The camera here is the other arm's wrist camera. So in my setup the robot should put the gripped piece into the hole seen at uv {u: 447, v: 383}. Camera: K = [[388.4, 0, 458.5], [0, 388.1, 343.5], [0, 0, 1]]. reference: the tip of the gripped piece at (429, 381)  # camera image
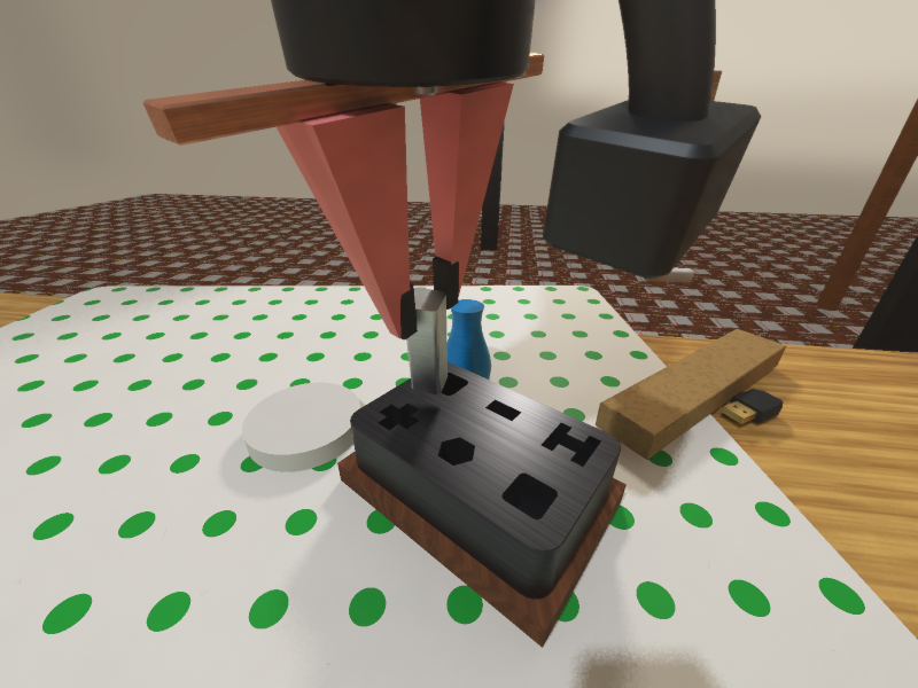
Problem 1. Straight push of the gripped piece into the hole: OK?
Not yet. Swing the gripped piece's back end 12 deg further from the camera, pivoting on its tip. Roll it 24 deg clockwise, as seen from its back end. Move the gripped piece 8 mm to the right and 10 mm further from the camera. Then guide it straight in.
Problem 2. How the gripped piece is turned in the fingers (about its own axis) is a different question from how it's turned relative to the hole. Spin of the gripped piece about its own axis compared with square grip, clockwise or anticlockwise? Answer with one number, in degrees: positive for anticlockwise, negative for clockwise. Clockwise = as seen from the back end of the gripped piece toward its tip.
+24
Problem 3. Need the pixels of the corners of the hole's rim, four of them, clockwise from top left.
(424, 384), (446, 370), (470, 382), (449, 396)
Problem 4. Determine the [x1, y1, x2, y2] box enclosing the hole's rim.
[424, 370, 470, 396]
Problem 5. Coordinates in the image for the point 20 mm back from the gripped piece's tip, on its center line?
(427, 348)
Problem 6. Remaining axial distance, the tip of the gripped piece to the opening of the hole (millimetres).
8 mm
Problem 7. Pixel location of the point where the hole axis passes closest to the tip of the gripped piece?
(447, 368)
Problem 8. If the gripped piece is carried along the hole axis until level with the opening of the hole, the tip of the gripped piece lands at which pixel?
(430, 396)
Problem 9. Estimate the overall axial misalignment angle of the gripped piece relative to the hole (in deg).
12
